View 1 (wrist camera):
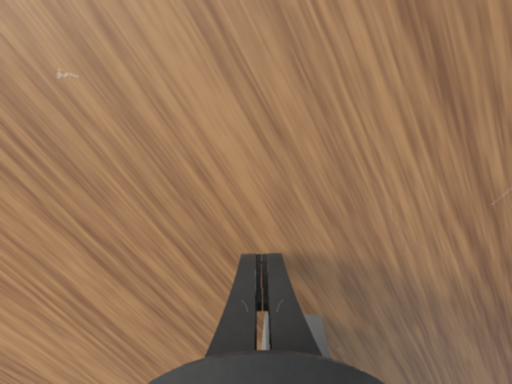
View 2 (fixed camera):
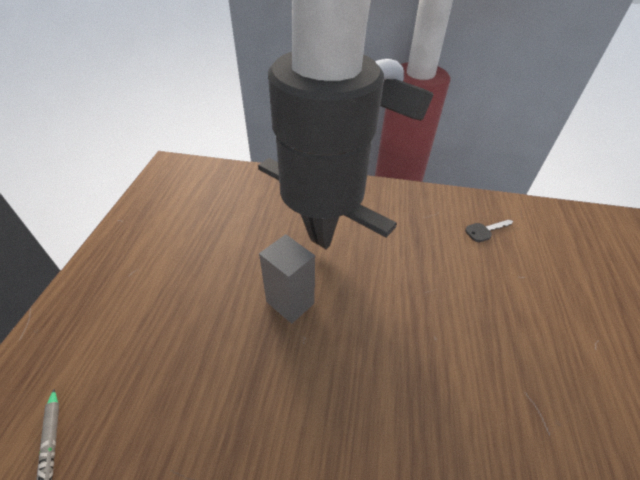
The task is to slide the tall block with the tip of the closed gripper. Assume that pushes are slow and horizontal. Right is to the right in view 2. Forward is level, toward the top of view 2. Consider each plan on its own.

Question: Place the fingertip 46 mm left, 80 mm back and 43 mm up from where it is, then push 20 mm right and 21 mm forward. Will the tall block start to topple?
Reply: Yes.

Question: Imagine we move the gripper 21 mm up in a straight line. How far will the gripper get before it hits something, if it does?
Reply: All the way

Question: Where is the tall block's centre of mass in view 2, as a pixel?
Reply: (288, 280)

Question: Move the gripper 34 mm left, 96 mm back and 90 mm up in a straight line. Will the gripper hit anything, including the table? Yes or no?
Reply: Yes

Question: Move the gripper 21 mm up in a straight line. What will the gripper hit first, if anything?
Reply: Nothing
